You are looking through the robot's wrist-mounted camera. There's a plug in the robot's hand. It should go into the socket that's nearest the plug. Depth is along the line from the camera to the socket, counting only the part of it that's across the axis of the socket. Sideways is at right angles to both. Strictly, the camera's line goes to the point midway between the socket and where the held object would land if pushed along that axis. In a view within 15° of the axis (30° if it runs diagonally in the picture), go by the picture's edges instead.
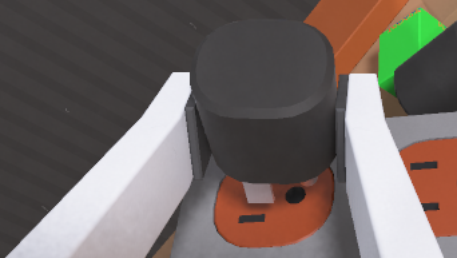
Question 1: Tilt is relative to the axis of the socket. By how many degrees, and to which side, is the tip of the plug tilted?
5.3° to the left

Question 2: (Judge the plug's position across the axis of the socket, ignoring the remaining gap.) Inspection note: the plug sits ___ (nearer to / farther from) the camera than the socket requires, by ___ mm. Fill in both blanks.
Nearer to, 5 mm

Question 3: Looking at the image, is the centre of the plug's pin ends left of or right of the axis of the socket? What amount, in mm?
Right, 4 mm

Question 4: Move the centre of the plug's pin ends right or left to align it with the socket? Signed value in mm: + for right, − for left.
-4

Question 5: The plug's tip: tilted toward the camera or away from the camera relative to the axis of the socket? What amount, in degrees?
Away, 10.5 deg

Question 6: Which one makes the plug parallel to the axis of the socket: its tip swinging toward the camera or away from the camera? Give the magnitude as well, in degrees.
Toward, 10.5 deg

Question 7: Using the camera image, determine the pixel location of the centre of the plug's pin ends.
(284, 178)

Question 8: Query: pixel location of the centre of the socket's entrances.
(273, 196)

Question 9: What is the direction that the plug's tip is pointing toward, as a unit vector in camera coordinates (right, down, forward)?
[0.04, 0.61, 0.79]

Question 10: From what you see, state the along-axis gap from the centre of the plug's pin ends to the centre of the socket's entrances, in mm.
11 mm

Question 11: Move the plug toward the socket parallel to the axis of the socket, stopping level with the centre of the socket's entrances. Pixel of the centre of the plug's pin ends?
(295, 203)

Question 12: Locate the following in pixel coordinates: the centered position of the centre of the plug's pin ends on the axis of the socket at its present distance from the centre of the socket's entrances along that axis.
(262, 171)

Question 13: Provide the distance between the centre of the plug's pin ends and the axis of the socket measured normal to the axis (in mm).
7 mm
